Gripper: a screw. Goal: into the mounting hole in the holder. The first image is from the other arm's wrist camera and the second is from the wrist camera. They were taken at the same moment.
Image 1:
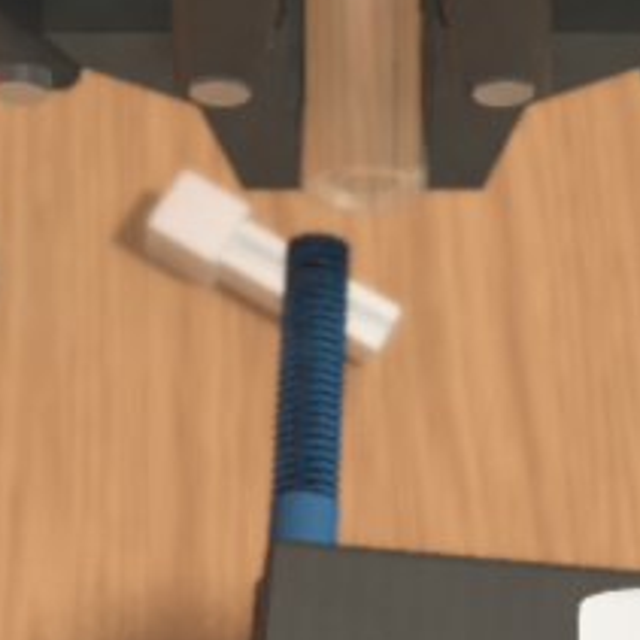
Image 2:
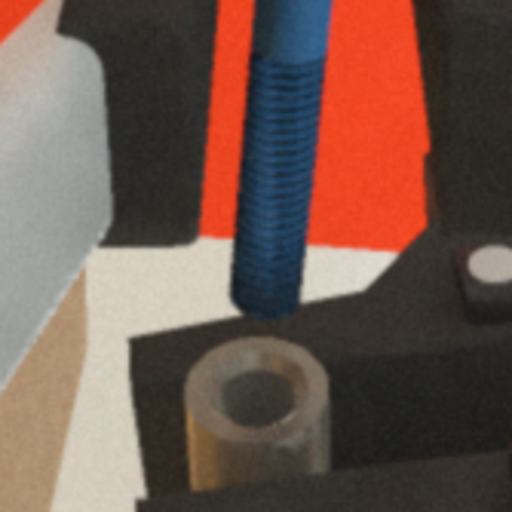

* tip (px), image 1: (318, 245)
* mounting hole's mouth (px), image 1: (363, 191)
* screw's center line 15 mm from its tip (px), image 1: (309, 405)
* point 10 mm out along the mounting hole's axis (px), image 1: (363, 297)
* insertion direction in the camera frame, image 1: [-0.01, -0.97, 0.25]
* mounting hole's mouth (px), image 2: (256, 388)
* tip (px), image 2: (264, 297)
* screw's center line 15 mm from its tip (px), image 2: (279, 139)
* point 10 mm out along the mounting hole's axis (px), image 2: (252, 290)
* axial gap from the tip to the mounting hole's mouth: 6 mm
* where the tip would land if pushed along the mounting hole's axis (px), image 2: (266, 350)
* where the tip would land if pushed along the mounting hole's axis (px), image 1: (318, 187)
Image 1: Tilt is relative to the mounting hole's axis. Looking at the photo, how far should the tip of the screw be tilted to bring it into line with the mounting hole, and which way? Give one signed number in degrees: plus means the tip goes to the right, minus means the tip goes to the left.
-2°
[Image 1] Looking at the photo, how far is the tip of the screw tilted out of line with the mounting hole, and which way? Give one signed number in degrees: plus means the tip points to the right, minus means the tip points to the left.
2°
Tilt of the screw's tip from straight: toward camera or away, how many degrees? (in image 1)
Away, 6°
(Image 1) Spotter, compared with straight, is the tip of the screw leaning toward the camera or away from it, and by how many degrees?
Away from the camera, 6°
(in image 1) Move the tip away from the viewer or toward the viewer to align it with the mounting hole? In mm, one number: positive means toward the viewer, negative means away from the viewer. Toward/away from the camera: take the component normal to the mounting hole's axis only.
-1
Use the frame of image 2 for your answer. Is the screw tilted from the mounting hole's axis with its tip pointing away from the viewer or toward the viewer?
toward
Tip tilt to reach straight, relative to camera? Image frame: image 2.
3° away from the camera.
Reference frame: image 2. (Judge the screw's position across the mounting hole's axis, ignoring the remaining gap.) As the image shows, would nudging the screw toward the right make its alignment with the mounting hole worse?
Yes
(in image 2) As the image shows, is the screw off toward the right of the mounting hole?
Yes
